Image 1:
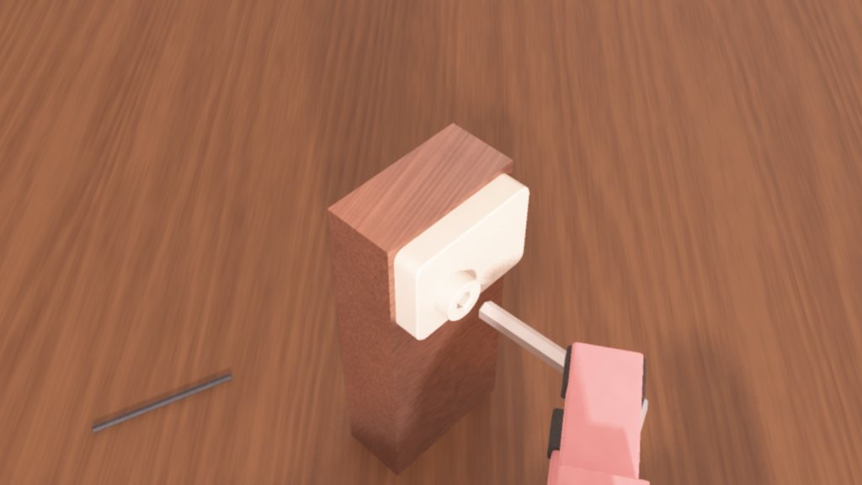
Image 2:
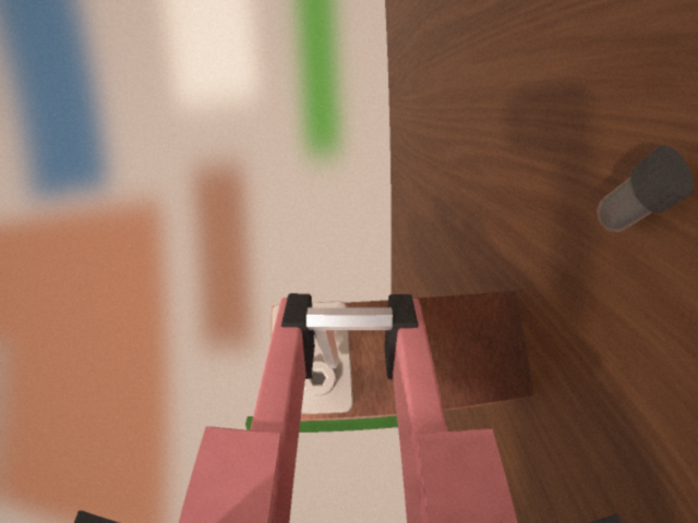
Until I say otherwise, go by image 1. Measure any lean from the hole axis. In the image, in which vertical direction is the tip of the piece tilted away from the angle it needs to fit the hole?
Down

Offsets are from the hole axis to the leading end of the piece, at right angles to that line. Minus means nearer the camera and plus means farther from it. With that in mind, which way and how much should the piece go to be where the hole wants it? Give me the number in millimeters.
-10 mm
